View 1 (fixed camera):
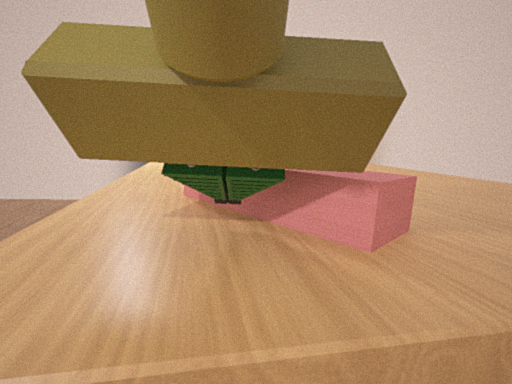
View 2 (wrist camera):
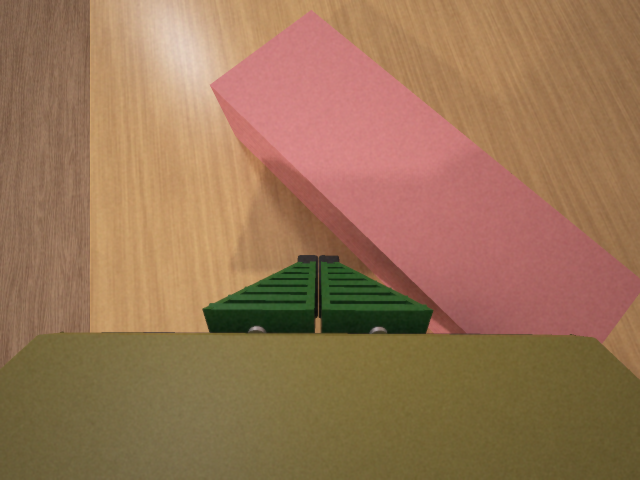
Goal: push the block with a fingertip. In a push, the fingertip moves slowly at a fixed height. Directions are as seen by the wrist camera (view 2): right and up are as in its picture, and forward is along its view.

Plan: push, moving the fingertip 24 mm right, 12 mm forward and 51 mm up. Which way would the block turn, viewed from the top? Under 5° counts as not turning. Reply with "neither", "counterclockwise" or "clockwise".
clockwise
